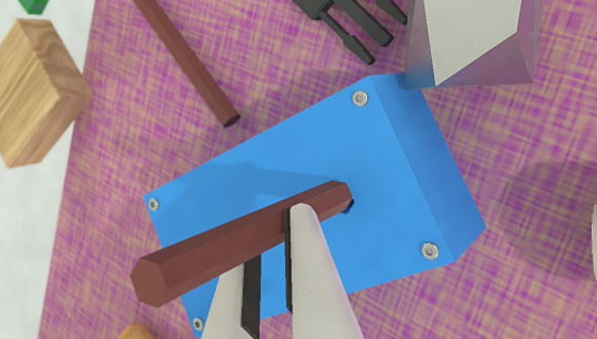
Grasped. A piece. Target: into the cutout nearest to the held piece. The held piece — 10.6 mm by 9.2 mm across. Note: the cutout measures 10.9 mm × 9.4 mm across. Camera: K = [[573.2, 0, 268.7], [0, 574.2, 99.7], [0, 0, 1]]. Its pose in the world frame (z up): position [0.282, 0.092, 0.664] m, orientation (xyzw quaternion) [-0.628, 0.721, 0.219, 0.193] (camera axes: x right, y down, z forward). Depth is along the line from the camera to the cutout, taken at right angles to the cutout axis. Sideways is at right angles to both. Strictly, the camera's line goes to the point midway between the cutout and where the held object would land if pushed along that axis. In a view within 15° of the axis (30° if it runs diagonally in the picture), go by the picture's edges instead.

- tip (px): (338, 194)
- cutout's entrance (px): (339, 199)
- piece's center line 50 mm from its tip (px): (253, 233)
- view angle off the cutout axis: 30°
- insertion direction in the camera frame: [0.55, -0.07, 0.83]
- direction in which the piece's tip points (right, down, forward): [0.54, -0.06, 0.84]
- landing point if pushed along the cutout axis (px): (344, 191)

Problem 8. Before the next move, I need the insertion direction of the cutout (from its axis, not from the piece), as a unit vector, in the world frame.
[0.00, 0.00, -1.00]

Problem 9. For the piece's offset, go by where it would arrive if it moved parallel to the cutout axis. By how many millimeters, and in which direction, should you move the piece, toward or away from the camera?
3 mm away from the camera

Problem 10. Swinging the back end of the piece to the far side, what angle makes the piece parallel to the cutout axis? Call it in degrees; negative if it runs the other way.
1

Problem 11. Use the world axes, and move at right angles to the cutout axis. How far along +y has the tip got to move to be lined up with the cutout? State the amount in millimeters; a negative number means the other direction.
3

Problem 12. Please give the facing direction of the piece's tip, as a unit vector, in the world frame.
[-0.01, 0.02, -1.00]
